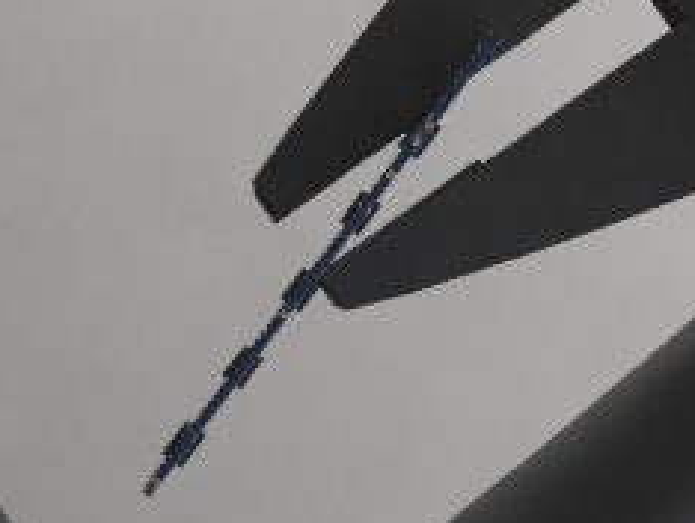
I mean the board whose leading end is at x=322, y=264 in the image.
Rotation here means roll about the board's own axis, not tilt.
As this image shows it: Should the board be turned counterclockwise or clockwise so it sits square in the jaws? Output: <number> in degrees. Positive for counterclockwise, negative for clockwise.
-17
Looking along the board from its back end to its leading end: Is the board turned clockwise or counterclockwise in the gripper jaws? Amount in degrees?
17 degrees clockwise
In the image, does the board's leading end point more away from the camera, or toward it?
toward
